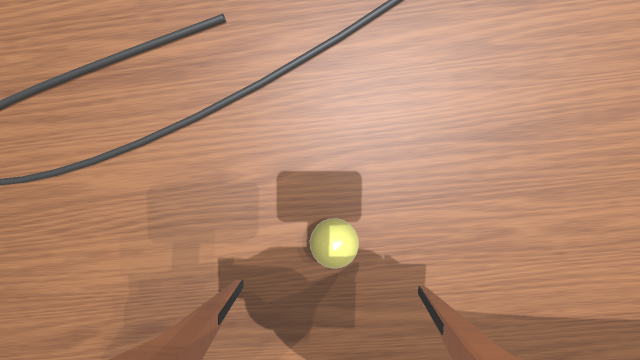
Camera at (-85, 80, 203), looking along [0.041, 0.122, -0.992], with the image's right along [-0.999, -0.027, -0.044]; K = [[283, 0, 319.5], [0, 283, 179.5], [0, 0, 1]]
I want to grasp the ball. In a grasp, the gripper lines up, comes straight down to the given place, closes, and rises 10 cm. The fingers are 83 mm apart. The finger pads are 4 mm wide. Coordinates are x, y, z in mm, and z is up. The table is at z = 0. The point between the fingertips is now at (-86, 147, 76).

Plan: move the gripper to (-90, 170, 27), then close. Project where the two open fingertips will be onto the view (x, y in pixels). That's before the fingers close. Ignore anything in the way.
(273, 281) and (399, 286)

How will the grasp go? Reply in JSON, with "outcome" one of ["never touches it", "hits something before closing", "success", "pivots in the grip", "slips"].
{"outcome": "never touches it"}

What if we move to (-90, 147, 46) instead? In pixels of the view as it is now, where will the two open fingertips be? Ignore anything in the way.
(265, 259) and (409, 263)
